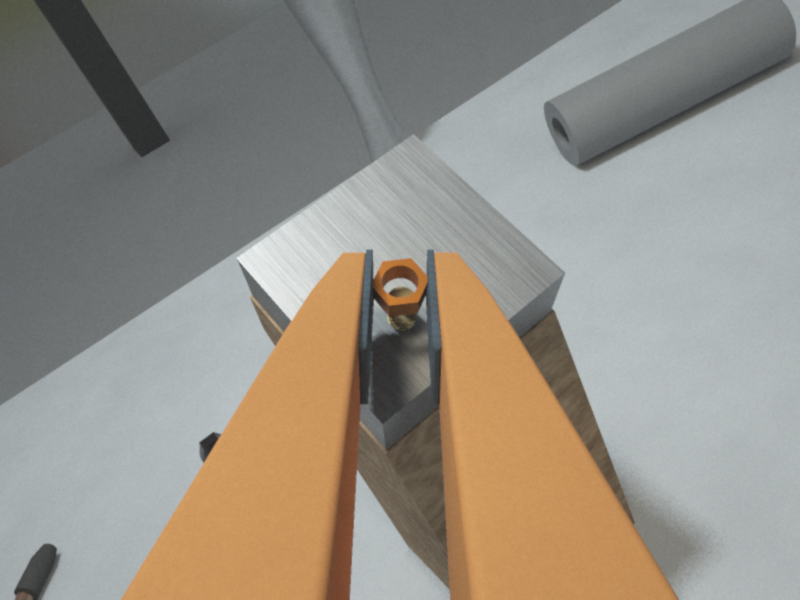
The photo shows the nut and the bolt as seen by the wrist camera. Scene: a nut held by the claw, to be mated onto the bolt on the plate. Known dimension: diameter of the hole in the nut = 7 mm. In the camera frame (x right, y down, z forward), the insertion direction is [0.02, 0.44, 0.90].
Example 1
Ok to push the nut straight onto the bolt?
Yes. It's lined up and straight, so guide it straight on.
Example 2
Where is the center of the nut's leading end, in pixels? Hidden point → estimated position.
(400, 293)
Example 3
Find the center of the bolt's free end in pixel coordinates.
(401, 298)
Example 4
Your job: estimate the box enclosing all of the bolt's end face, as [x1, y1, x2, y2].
[386, 286, 415, 312]
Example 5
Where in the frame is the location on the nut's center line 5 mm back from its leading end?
(400, 281)
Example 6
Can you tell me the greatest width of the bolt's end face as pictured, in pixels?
29
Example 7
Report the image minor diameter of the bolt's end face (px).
26
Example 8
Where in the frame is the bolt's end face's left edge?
(386, 299)
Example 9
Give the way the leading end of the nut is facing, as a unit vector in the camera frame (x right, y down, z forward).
[0.00, 0.46, 0.89]
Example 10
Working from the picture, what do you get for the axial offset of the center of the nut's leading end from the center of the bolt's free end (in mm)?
3
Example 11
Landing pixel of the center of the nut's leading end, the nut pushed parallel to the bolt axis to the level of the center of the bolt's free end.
(400, 300)
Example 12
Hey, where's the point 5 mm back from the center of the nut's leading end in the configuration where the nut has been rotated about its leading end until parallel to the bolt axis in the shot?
(399, 282)
